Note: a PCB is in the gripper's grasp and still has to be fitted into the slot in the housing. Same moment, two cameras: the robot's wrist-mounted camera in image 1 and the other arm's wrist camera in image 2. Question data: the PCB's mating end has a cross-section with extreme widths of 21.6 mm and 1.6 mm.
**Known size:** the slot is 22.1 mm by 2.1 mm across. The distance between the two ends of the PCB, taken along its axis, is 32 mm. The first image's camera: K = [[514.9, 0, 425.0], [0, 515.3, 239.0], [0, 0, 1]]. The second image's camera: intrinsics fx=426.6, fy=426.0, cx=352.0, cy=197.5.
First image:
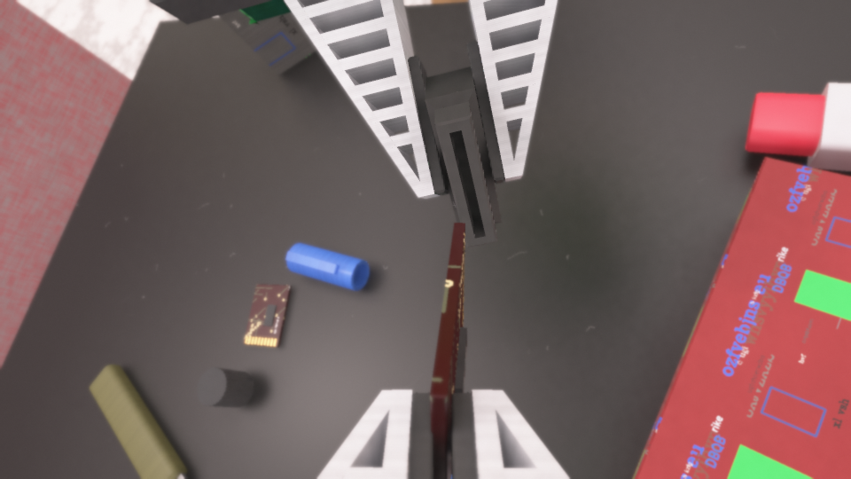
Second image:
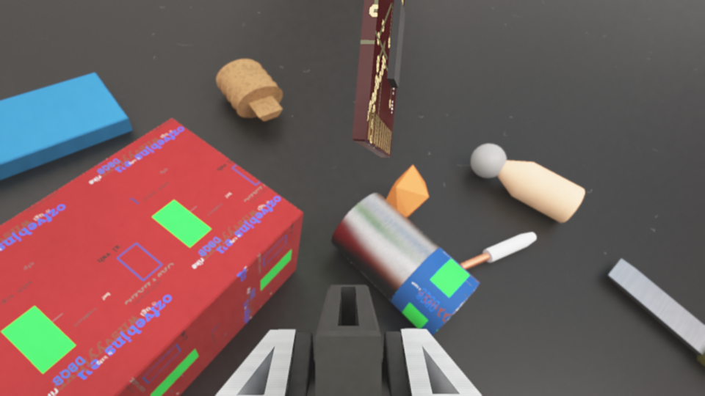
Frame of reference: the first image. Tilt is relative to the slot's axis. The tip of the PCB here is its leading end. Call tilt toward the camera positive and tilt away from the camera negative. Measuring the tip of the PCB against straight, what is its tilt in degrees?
-2.6°
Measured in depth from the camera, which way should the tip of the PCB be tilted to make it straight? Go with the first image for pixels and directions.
Toward the camera
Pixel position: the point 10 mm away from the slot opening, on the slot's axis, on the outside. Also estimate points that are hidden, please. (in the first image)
x=471, y=217
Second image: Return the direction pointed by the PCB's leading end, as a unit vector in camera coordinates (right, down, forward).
[-0.09, 1.00, 0.02]
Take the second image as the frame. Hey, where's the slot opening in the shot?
x=348, y=302
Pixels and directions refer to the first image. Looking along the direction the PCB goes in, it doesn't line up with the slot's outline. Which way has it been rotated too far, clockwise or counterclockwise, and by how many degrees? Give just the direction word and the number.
clockwise 12.8
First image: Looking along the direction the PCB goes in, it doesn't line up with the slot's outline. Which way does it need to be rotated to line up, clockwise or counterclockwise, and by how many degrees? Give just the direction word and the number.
counterclockwise 12.8
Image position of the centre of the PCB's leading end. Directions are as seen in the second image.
x=374, y=150
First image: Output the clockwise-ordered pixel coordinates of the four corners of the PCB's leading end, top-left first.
x=454, y=221, x=465, y=222, x=463, y=334, x=453, y=334
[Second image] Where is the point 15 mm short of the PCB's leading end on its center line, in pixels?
x=384, y=41
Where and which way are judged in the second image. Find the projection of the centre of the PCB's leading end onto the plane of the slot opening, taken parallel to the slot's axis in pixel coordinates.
x=374, y=294
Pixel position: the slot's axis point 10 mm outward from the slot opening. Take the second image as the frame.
x=348, y=221
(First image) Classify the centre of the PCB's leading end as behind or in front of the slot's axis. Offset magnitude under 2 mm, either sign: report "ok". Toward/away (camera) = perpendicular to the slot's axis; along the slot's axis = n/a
Behind
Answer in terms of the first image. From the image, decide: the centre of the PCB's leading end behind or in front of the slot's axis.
Behind
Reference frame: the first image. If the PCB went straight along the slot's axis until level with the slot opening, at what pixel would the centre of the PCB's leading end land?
x=455, y=215
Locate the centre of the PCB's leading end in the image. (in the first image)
x=459, y=282
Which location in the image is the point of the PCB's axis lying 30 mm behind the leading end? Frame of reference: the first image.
x=441, y=453
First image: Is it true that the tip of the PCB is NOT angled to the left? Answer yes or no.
yes
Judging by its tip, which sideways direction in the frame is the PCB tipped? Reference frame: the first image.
Right
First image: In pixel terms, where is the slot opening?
x=468, y=187
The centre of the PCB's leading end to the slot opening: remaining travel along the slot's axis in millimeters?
20 mm
